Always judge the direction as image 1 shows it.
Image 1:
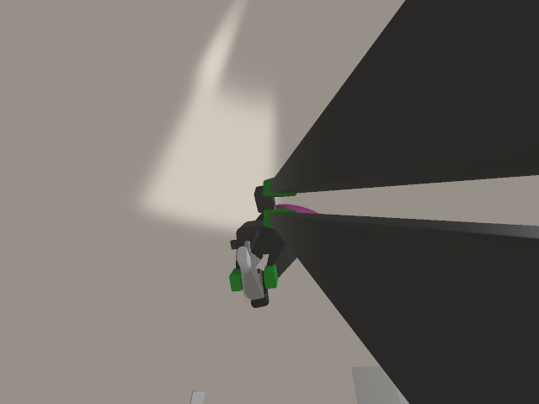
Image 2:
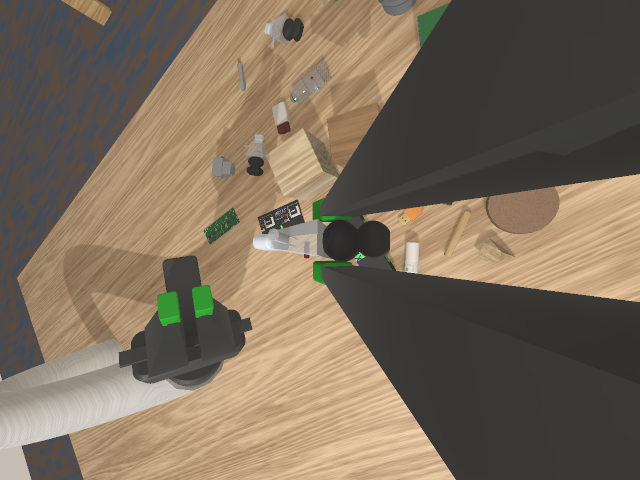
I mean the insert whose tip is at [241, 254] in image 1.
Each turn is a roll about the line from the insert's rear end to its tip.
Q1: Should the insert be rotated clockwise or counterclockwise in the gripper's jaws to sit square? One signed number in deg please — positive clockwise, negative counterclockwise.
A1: 7.2
